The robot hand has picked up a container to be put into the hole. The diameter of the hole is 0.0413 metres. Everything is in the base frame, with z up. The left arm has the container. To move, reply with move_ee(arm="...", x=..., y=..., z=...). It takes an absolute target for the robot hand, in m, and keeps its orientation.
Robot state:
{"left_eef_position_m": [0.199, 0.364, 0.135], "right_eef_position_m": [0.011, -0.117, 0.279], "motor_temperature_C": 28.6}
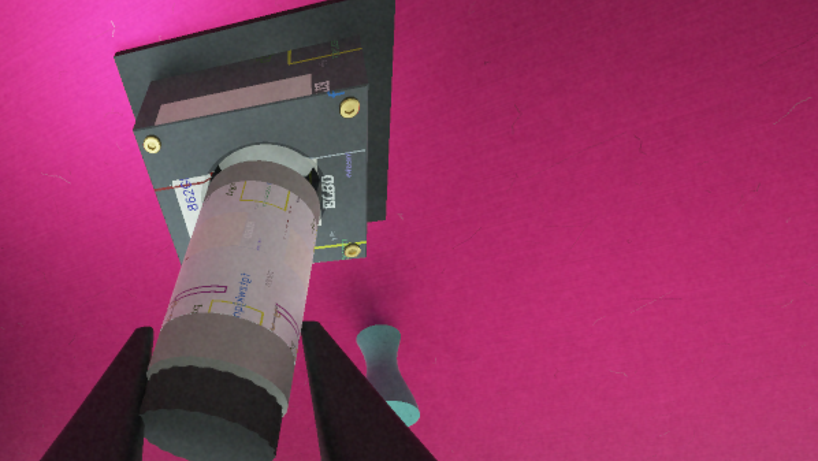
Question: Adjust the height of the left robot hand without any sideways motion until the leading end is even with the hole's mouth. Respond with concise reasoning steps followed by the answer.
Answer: Now at [0.199, 0.364, 0.135]
Move by [0.000, 0.000, -0.006]
x: 0.199 + 0.000 = 0.199
y: 0.364 + 0.000 = 0.364
z: 0.135 - 0.006 = 0.129
So: move_ee(arm="left", x=0.199, y=0.364, z=0.129)
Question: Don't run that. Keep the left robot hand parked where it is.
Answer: move_ee(arm="left", x=0.199, y=0.364, z=0.135)
